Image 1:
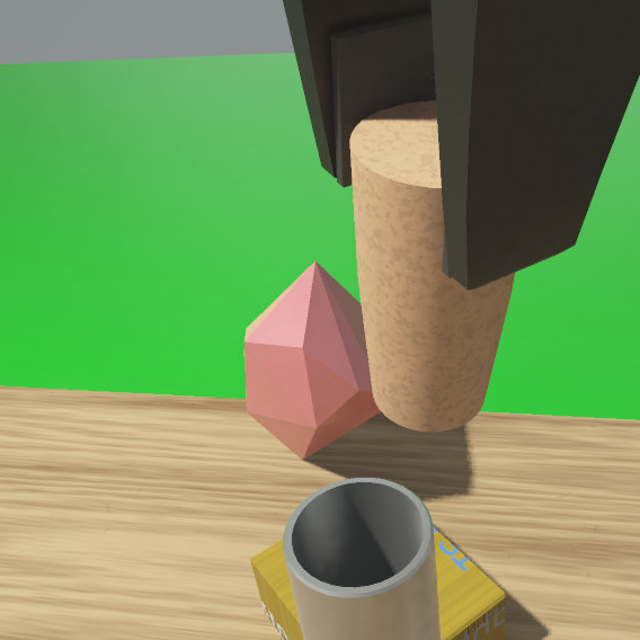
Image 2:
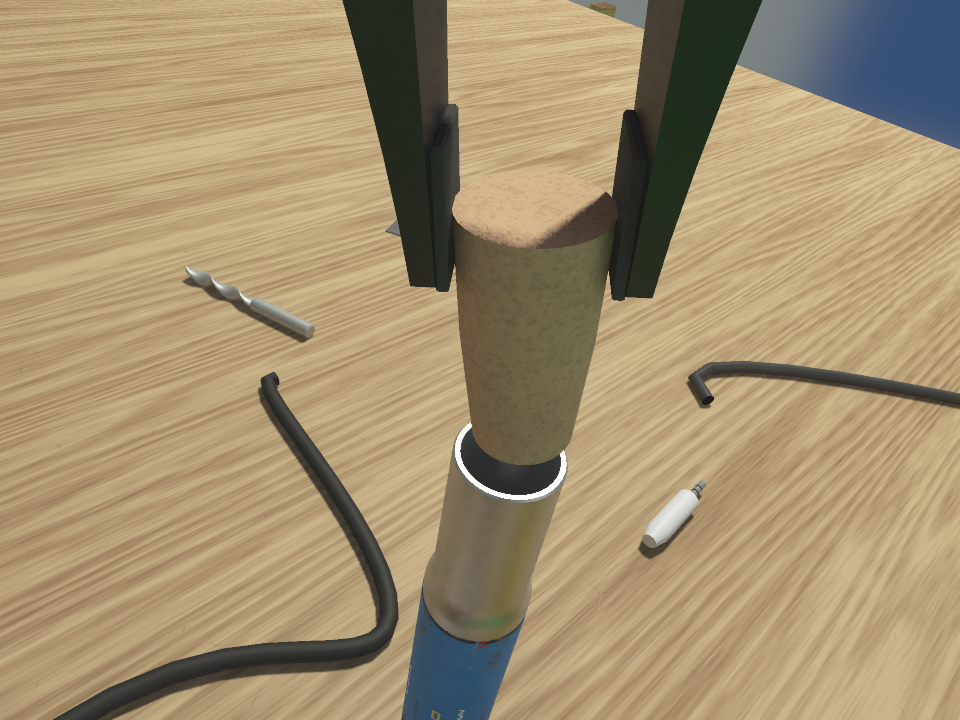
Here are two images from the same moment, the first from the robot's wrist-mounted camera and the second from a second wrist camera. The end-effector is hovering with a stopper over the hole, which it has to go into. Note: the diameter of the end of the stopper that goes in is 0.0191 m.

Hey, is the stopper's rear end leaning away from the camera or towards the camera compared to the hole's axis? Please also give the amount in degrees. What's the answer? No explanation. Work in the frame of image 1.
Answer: 7 deg towards

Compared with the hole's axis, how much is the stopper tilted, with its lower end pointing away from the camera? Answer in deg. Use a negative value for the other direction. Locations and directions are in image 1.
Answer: 7

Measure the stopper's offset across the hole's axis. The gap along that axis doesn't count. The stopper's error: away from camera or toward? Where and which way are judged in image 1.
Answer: Away from the camera.

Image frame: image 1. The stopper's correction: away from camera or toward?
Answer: Toward the camera.

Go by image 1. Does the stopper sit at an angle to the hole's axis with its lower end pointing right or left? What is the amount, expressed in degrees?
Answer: 4 deg left

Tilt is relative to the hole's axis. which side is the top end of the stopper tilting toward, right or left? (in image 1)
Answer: right
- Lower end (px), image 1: (428, 389)
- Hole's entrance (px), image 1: (357, 530)
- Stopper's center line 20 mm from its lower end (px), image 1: (435, 275)
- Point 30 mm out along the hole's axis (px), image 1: (334, 372)
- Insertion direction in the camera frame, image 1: [0.08, 0.83, 0.55]
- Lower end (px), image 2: (522, 426)
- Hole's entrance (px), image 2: (510, 454)
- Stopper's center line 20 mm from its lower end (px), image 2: (527, 325)
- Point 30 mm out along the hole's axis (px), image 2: (541, 333)
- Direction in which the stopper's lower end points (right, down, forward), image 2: [0.00, 0.77, 0.64]
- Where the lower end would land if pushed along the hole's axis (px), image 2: (500, 509)
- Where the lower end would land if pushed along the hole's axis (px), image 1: (435, 494)
